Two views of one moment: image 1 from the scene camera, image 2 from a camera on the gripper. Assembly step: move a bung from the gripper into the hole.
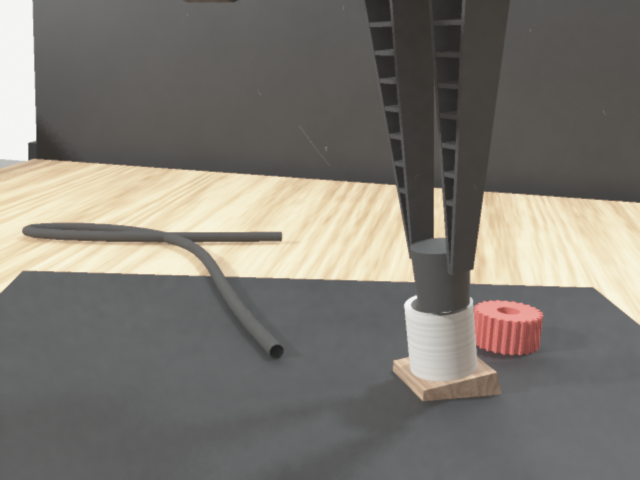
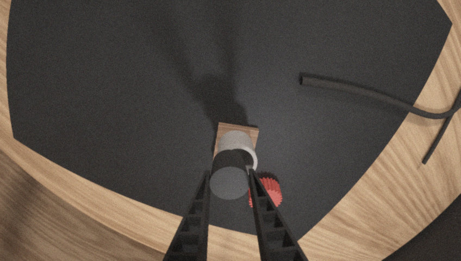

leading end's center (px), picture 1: [443, 303]
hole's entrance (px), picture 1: [438, 303]
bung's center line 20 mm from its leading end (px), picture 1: [440, 255]
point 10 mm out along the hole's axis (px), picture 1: [436, 279]
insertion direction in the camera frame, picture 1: [0.11, 0.95, 0.28]
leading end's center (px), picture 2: [228, 163]
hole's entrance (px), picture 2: [237, 163]
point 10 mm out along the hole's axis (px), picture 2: [238, 171]
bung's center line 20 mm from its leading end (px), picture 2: [229, 180]
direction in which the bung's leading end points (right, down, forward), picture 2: [-0.06, -0.36, 0.93]
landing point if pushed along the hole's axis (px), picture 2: [228, 161]
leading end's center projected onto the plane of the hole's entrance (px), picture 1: [444, 308]
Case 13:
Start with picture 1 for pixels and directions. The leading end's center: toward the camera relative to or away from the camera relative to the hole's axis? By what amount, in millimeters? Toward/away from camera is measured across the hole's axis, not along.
toward, 6.1 mm
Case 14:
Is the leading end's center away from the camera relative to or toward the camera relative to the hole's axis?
toward
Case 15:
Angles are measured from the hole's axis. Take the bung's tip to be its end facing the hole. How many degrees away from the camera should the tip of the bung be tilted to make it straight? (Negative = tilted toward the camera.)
2°
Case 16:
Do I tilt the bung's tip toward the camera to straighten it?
No.
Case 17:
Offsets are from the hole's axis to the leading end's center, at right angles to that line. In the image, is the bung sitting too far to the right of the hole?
Yes
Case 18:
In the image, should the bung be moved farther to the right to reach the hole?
No
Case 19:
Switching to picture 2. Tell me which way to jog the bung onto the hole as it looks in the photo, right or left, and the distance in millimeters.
Right, 6.1 millimeters
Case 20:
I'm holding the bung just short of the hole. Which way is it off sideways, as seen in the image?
Left.
